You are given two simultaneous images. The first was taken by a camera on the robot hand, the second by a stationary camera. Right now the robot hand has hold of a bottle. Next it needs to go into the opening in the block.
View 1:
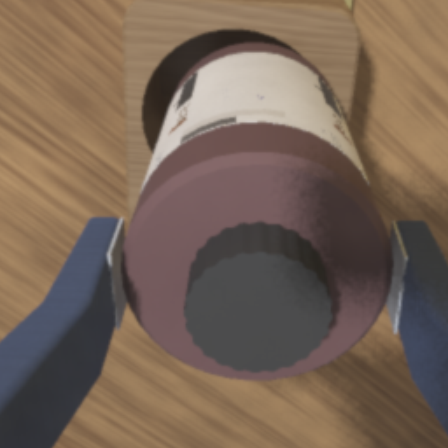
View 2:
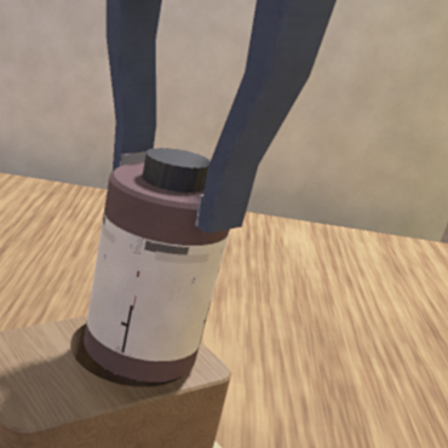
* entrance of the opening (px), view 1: (235, 120)
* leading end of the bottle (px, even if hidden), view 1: (254, 125)
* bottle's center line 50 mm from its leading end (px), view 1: (255, 186)
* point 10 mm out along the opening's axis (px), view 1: (234, 131)
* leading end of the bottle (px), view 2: (139, 349)
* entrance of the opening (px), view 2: (131, 348)
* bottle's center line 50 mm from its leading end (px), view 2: (155, 269)
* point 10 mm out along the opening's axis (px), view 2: (133, 333)
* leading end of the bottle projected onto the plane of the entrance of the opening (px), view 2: (138, 355)
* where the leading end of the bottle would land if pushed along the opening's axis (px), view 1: (254, 120)
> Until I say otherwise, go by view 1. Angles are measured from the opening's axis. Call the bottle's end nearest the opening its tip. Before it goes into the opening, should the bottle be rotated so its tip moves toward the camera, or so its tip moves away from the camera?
It should be rotated so its tip moves toward the camera.
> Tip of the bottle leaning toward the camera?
No
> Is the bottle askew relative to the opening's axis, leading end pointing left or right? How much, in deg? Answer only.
left, 1°
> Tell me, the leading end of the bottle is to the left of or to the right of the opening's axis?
right
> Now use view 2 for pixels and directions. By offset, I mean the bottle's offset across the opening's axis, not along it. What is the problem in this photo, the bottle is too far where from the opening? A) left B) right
B
